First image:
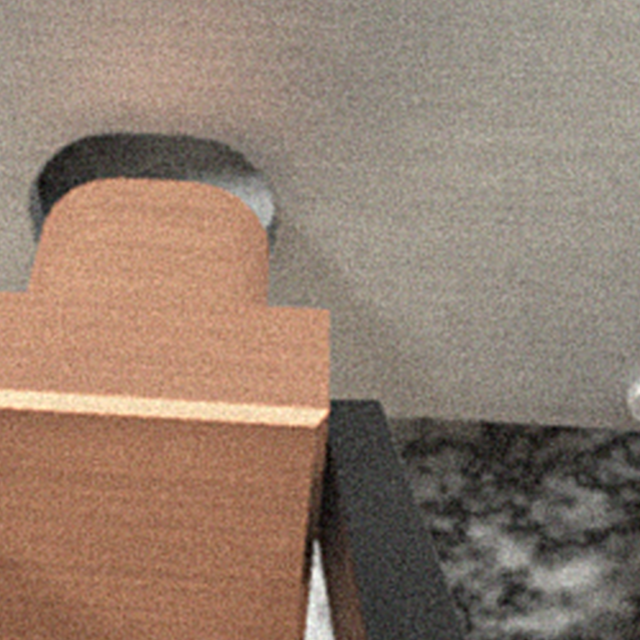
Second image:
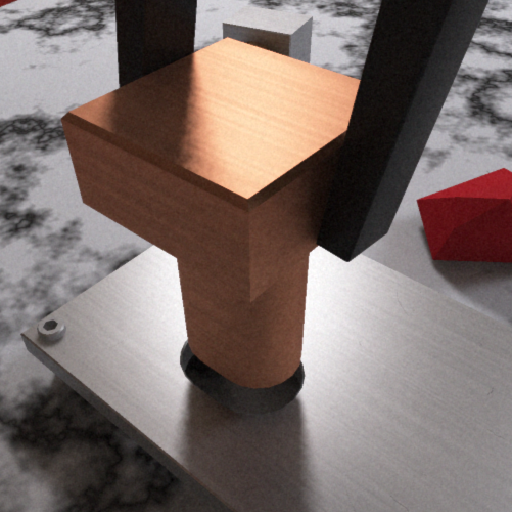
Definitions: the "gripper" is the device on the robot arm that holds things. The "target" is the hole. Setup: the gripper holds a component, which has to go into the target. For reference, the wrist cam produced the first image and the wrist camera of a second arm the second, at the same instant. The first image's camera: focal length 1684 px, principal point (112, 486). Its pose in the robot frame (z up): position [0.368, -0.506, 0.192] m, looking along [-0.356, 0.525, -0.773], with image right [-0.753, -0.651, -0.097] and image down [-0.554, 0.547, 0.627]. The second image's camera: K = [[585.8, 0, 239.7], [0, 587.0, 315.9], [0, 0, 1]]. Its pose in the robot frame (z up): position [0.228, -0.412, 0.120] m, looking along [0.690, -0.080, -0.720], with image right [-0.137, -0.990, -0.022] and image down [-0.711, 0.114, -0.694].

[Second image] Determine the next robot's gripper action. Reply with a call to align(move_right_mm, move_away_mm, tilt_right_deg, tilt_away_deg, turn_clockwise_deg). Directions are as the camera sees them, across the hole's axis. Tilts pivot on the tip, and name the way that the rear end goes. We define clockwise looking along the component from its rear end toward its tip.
align(-0.7, 0.6, 0, 0, 0)
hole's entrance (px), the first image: (151, 218)
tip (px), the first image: (154, 252)
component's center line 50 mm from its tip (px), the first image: (111, 536)
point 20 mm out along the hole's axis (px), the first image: (137, 311)
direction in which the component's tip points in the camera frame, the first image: [0.10, -0.63, 0.77]
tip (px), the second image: (243, 344)
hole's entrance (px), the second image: (241, 364)
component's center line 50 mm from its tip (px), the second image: (236, 129)
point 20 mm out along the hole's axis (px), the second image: (239, 300)
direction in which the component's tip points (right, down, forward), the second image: [0.03, 0.69, 0.72]
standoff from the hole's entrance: 7.5 mm
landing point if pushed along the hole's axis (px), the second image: (244, 366)
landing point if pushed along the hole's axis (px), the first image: (159, 219)
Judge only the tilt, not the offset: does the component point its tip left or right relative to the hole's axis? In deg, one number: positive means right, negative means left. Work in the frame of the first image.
0
